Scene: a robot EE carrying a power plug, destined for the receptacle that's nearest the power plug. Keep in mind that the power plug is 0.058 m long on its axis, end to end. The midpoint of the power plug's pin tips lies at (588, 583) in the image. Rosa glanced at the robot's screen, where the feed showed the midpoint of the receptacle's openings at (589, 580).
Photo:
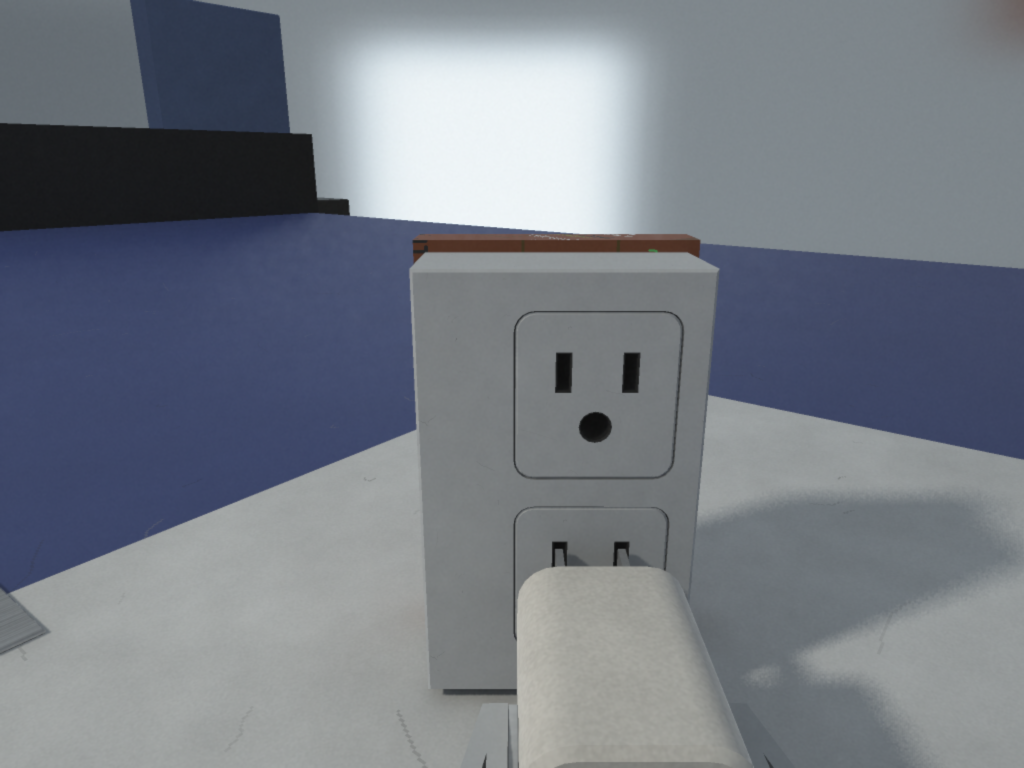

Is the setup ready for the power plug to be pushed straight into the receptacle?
Yes. It's lined up and straight, so guide it straight in.
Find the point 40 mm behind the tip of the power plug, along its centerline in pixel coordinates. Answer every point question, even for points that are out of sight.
(616, 734)
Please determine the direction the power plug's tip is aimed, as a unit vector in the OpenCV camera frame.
[0.00, -0.30, 0.95]
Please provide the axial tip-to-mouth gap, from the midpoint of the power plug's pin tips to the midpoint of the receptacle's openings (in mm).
1.0 mm
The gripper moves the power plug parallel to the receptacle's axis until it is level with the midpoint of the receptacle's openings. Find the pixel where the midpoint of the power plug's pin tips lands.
(588, 580)
